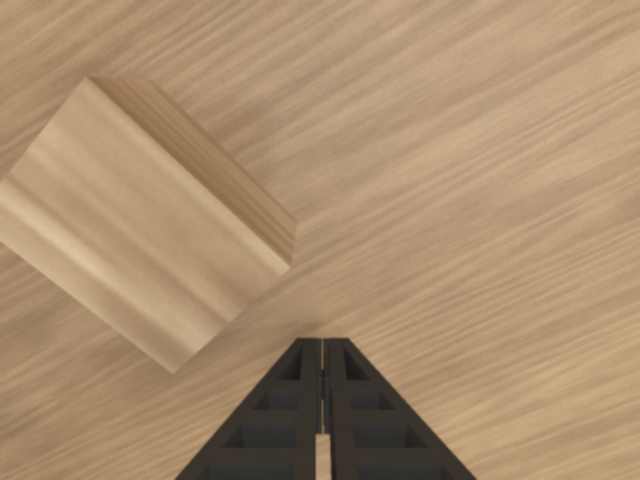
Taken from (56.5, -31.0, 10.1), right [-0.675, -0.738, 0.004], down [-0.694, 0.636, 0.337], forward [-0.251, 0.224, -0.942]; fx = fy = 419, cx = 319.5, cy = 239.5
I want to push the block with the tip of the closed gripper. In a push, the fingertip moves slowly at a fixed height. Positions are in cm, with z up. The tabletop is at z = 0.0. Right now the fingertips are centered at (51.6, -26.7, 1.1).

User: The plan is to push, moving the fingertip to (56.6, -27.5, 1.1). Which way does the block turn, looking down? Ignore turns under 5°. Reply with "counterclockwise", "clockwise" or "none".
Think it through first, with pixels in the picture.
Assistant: The push goes from (322, 363) to (197, 201).
In the picture, it goes mostly up.
The center of mass is at (162, 220). Projected to the push's height, it's at (168, 215).
The push's line passes right of the center of mass.
Pushing up, right of the center of mass, turns it counterclockwise.
Answer: counterclockwise

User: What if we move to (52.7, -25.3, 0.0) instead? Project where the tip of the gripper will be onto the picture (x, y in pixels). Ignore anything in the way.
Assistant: (261, 342)

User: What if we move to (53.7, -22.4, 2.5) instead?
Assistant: (128, 444)

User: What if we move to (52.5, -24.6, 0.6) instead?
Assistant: (244, 376)

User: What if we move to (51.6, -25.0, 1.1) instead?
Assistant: (275, 399)
